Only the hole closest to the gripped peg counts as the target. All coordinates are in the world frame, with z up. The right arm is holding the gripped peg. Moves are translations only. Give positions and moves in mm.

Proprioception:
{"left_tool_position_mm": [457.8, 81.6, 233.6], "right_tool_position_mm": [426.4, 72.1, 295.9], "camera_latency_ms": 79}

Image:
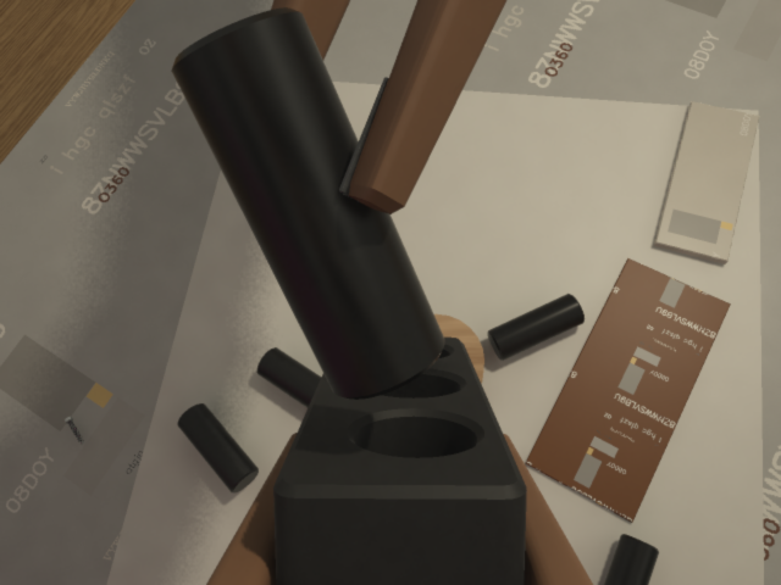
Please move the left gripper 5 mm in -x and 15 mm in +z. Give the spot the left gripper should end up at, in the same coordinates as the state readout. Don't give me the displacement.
[452.8, 81.6, 248.6]
